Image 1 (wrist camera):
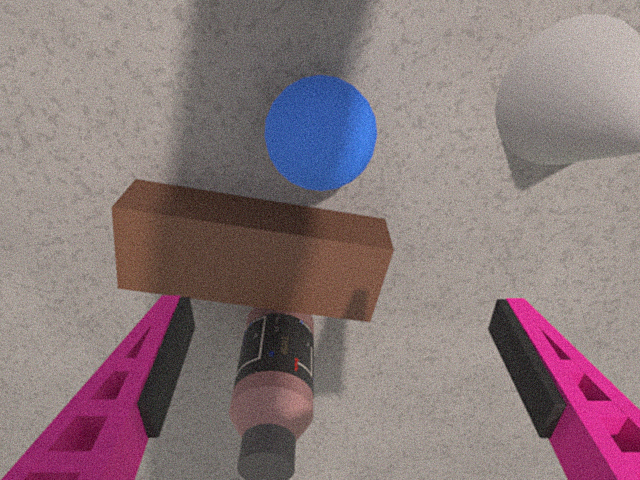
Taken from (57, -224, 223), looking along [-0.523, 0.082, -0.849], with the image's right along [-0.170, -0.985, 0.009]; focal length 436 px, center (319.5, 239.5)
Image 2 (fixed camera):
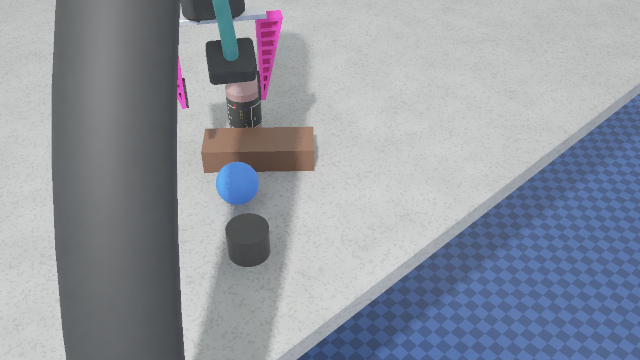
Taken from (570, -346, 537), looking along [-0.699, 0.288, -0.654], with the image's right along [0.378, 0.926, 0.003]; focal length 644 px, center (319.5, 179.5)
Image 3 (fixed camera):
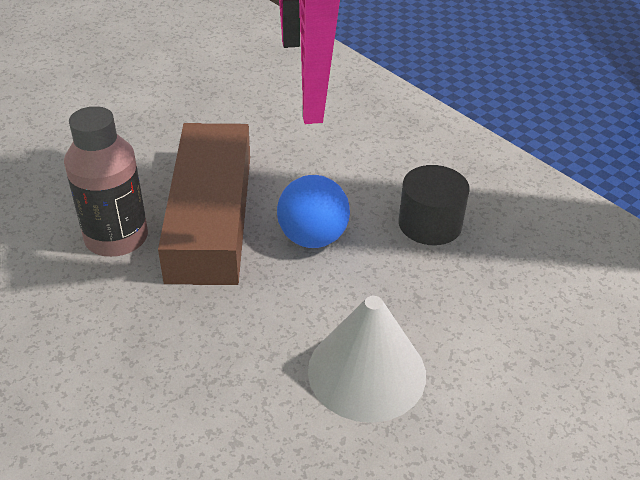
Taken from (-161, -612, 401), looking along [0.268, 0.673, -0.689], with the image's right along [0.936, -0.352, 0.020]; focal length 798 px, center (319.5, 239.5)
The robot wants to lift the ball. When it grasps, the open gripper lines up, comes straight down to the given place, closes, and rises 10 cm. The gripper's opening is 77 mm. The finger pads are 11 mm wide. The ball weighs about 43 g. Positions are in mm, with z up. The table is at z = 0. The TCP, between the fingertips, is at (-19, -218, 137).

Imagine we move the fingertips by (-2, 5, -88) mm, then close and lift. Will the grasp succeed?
No

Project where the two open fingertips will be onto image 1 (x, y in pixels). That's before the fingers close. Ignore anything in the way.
(232, 180) and (410, 182)

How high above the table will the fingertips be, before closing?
50 mm
